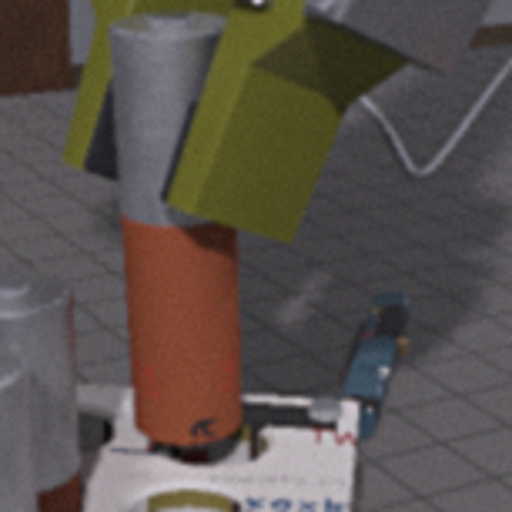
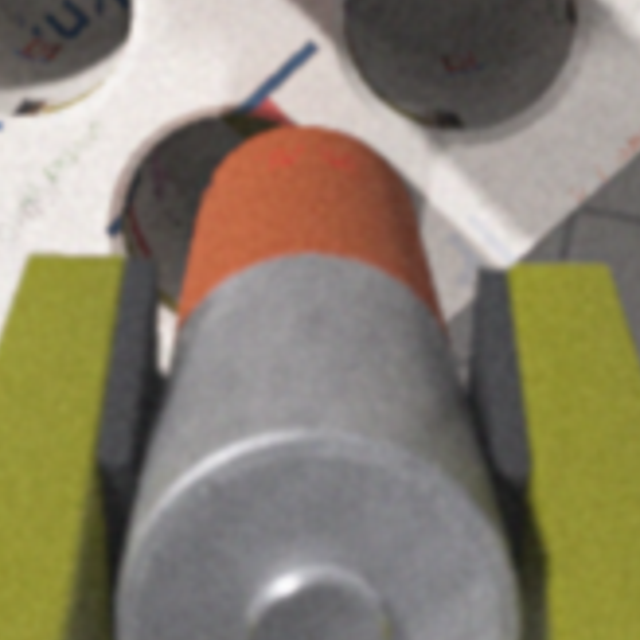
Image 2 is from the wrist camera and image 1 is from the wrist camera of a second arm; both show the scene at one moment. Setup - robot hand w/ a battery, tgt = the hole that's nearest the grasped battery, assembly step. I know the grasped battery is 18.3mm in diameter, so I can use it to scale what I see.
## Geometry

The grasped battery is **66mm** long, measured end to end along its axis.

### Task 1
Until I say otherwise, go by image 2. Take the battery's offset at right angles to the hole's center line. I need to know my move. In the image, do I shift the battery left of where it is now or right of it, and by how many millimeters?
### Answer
Left of it, 6 mm

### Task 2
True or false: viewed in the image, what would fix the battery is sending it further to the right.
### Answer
False

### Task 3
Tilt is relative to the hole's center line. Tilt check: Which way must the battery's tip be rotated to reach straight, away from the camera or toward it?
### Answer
The tip must be rotated 2° toward the camera.

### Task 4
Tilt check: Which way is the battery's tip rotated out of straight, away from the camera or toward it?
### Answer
The tip is rotated 2° away from the camera.

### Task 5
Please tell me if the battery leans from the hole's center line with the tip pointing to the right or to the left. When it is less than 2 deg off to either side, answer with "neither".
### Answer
neither
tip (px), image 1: (188, 421)
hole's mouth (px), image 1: (210, 438)
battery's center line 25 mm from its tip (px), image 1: (182, 281)
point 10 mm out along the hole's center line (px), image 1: (211, 383)
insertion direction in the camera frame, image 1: [-0.02, 0.87, 0.49]
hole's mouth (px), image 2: (233, 227)
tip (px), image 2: (307, 231)
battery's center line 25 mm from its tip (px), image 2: (310, 332)
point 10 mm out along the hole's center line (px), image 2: (226, 267)
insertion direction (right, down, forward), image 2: [0.05, -0.14, 0.99]
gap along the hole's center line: 1 mm
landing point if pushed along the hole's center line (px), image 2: (307, 229)
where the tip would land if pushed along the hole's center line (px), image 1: (188, 425)
